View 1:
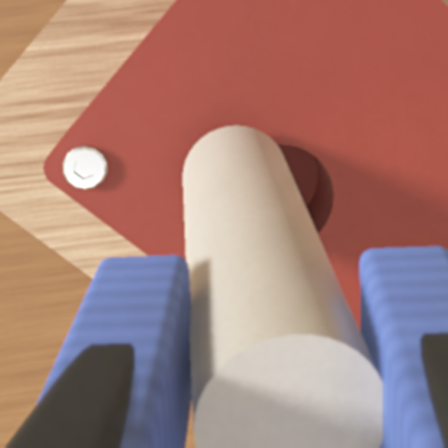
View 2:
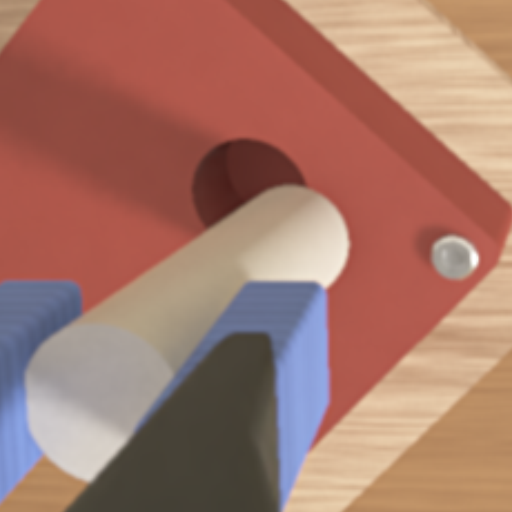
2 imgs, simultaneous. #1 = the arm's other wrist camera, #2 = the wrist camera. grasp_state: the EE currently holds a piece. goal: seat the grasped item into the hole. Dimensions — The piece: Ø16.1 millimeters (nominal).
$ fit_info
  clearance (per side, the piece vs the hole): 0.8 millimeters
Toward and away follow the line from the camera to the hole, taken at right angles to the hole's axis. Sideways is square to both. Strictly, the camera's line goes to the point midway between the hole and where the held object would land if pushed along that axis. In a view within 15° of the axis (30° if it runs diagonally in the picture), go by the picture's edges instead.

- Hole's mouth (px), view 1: (279, 198)
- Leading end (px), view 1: (235, 175)
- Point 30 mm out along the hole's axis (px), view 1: (315, 269)
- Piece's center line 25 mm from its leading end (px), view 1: (252, 250)
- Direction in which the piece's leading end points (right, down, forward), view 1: [-0.12, -0.23, 0.97]
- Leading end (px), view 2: (293, 240)
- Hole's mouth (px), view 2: (250, 196)
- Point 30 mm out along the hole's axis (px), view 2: (159, 284)
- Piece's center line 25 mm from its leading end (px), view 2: (225, 298)
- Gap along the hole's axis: 3.3 mm
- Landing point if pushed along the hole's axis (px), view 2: (300, 231)
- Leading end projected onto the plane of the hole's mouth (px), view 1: (233, 170)
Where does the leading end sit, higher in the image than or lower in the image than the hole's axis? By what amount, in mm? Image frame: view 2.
Lower, 5.2 mm
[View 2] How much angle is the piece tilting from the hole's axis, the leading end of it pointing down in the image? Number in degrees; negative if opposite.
6
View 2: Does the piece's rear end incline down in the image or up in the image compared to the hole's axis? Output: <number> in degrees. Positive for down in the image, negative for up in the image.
-6
